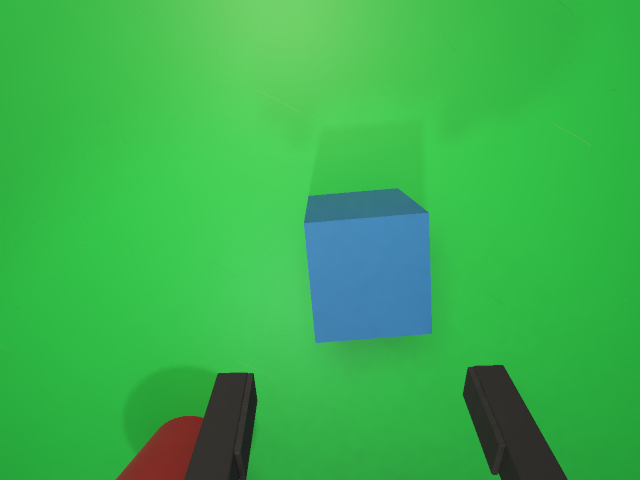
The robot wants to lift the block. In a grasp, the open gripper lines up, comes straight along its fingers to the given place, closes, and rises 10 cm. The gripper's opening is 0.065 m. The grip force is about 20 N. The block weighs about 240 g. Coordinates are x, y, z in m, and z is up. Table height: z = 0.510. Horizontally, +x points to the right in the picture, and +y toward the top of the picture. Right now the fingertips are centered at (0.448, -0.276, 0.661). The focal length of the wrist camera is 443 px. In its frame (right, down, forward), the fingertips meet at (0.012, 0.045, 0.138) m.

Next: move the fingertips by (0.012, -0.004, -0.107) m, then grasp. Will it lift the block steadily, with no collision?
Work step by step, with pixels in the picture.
Open fingertips: (304, 281) and (423, 278)
Their height above the table: 0.045 m
Way in: clear.
The fingers overlap it by 0.039 m from their tips.
Width at the pads: 0.056 m
Once gripped, the pads press on it head-on.
Weight: about 240 g
Center of mass: (362, 255)
The pads can hold that.
Answer: Yes.
